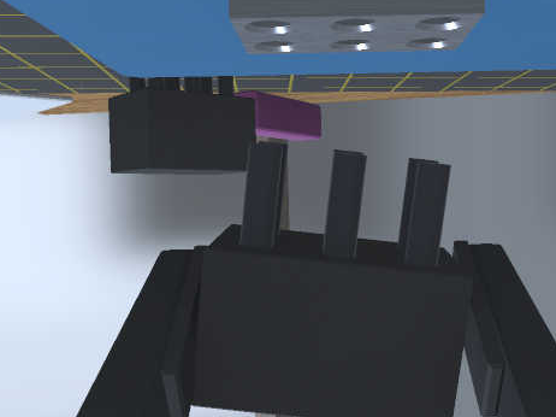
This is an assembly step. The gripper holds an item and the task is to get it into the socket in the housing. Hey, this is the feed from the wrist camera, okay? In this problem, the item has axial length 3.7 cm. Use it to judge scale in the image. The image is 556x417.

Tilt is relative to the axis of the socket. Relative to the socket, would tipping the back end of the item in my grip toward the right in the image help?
Yes
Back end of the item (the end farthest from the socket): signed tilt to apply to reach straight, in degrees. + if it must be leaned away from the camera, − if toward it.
-6.0°
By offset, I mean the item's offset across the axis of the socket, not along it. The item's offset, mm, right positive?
-1.0 mm
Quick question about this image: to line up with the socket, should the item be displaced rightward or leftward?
It should be displaced rightward.
